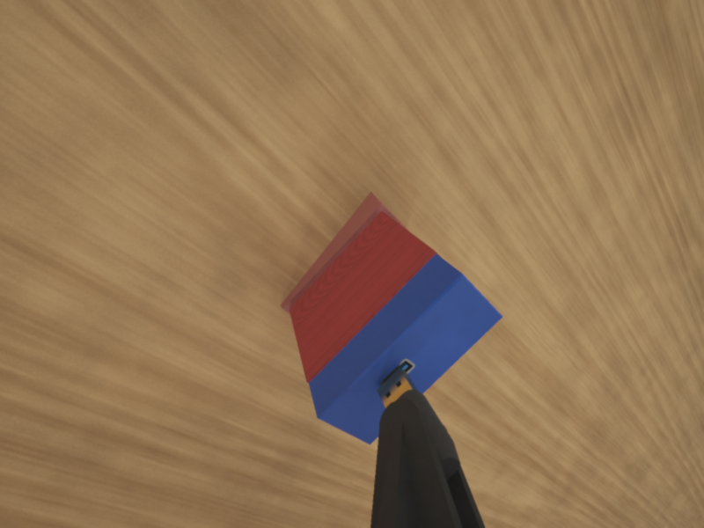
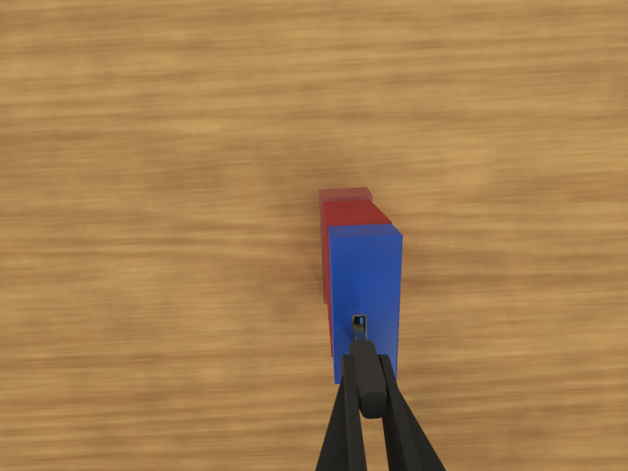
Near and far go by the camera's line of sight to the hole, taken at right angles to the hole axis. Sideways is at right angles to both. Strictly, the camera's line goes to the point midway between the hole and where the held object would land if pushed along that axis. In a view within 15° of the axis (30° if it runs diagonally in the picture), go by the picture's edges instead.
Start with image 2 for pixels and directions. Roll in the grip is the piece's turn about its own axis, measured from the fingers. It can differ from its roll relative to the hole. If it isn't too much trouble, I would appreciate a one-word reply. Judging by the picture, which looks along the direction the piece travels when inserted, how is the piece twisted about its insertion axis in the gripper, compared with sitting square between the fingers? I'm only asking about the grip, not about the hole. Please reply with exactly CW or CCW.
CCW

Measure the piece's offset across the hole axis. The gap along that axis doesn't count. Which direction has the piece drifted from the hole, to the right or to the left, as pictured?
It has drifted to the left.

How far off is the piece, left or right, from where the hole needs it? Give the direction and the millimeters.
1.7 mm left

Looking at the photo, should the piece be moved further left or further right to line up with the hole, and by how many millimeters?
Further right, 1.7 mm

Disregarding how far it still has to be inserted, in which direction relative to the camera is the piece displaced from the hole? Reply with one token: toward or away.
away
